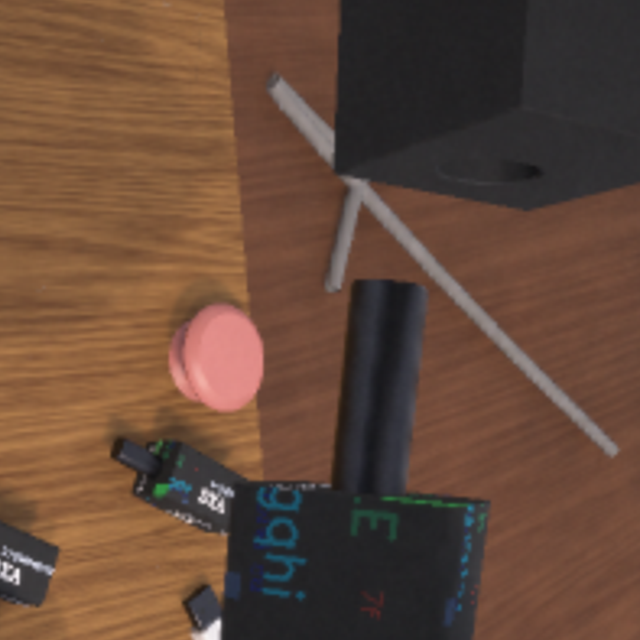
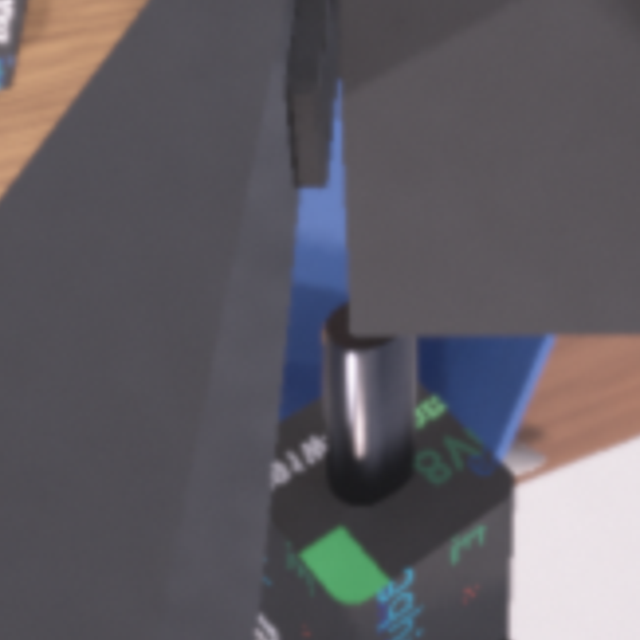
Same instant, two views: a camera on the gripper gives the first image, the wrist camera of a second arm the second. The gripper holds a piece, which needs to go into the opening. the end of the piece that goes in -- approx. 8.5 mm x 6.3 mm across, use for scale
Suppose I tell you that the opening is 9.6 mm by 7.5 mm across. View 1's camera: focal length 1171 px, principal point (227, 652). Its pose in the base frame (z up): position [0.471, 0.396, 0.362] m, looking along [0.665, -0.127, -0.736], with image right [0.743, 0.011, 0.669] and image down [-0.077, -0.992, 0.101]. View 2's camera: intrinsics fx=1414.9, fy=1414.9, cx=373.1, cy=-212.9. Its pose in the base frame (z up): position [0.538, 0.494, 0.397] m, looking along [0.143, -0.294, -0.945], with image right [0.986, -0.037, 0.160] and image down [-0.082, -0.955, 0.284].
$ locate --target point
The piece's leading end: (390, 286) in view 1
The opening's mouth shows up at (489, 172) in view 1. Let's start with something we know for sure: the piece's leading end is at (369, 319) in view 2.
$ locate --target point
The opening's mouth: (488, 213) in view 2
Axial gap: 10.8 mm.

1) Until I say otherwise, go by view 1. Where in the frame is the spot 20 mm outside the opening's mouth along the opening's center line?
(475, 402)
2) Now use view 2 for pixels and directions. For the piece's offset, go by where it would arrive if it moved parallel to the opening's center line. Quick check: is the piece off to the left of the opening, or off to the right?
It's off to the left.
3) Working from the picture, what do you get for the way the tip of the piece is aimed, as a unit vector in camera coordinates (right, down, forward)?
[-0.01, -0.92, -0.38]
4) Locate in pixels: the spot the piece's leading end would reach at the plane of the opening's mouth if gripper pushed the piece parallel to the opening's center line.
(365, 212)
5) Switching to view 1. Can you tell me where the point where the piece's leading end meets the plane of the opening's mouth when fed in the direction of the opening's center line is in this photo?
(396, 153)
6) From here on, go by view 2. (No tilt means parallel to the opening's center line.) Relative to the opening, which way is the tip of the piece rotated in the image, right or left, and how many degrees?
Right, 2 degrees
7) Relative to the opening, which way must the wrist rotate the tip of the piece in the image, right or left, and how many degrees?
Left, 2 degrees
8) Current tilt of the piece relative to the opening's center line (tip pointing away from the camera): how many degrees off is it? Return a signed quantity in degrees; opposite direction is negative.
-4
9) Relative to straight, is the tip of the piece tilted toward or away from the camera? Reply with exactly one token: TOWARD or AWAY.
TOWARD
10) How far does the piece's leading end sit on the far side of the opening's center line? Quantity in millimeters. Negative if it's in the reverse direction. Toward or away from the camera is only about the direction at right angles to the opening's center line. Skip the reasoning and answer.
0.3
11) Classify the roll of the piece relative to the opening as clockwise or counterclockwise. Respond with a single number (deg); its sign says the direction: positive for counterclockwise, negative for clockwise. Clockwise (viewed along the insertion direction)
-41
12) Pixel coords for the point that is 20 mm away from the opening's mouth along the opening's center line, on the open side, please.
(490, 408)
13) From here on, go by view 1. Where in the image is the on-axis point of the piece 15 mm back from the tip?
(370, 462)
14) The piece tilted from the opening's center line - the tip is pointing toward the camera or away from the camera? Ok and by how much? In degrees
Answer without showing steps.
toward, 2°
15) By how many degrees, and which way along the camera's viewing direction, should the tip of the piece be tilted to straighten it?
2° away from the camera
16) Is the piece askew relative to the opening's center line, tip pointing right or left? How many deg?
right, 4°
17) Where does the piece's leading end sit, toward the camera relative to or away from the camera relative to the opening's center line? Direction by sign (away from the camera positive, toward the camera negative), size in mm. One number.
-6.5
